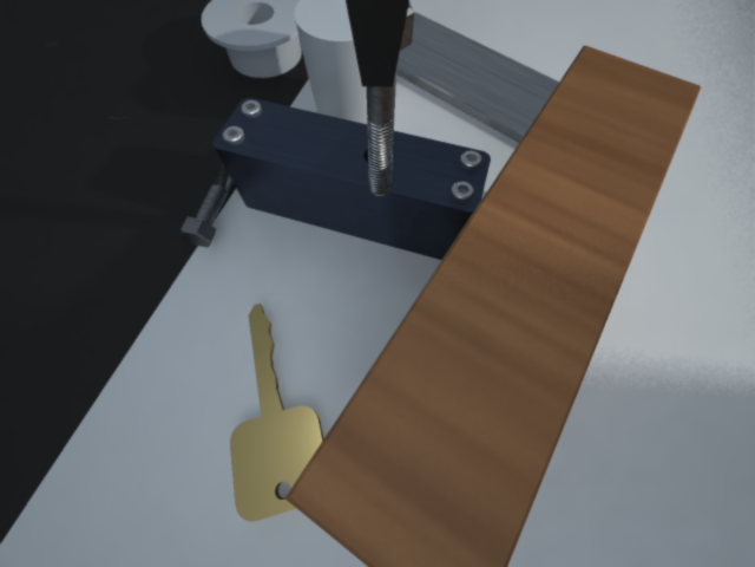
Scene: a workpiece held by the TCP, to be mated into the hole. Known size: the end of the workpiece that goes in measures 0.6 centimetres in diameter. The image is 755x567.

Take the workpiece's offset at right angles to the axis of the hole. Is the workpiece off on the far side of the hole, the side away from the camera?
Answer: No
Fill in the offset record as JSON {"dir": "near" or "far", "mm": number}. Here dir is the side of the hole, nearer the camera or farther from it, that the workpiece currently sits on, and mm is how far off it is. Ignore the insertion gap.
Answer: {"dir": "near", "mm": 13.9}
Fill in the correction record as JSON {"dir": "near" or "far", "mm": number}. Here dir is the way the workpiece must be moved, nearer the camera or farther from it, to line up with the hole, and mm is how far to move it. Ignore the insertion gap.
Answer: {"dir": "far", "mm": 13.9}
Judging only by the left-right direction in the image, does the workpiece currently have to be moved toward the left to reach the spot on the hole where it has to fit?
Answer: Yes
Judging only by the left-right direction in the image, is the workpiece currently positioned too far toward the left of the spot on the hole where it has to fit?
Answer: No
